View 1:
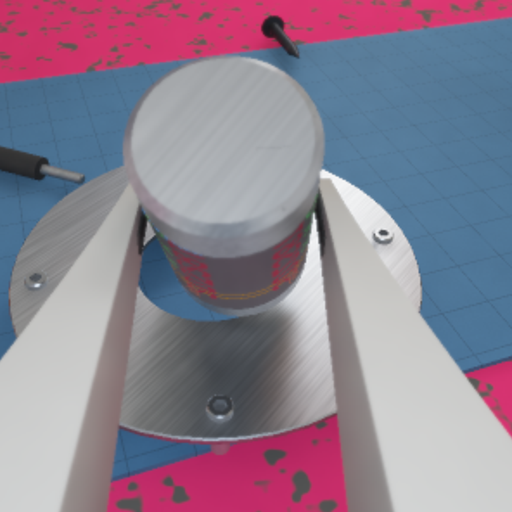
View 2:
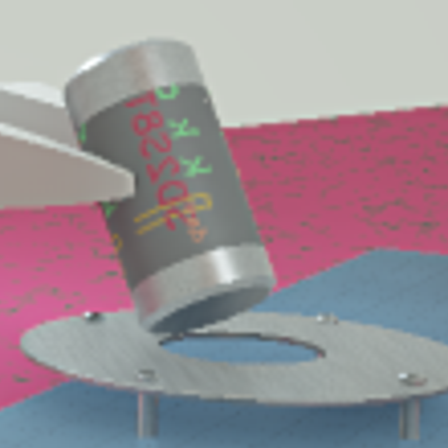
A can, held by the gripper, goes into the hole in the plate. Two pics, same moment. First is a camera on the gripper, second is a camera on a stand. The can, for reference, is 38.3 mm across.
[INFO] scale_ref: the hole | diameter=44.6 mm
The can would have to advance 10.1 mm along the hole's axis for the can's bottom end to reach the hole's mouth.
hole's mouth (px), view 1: (210, 264)
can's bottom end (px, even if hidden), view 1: (239, 250)
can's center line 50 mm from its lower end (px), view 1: (229, 182)
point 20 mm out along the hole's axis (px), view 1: (210, 211)
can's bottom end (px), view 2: (210, 311)
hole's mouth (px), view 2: (241, 347)
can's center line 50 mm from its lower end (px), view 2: (151, 141)
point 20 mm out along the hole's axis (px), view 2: (246, 273)
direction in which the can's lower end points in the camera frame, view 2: [0.29, 0.92, -0.25]
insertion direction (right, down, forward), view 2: [-0.03, 0.98, 0.18]
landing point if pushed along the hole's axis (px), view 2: (208, 348)
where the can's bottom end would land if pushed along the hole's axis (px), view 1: (238, 275)
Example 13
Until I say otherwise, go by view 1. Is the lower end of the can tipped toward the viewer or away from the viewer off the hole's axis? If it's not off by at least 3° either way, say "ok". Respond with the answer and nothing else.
away
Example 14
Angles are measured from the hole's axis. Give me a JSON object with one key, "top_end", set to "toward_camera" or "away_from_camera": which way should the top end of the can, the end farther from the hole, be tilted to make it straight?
{"top_end": "away_from_camera"}
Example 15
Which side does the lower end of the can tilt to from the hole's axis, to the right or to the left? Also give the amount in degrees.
right, 3.7°
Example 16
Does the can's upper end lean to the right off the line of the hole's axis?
no
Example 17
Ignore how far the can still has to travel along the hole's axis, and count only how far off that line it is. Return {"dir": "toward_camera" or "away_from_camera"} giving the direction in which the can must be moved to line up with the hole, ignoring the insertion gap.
{"dir": "away_from_camera"}
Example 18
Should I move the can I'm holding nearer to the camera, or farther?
I should move it farther.
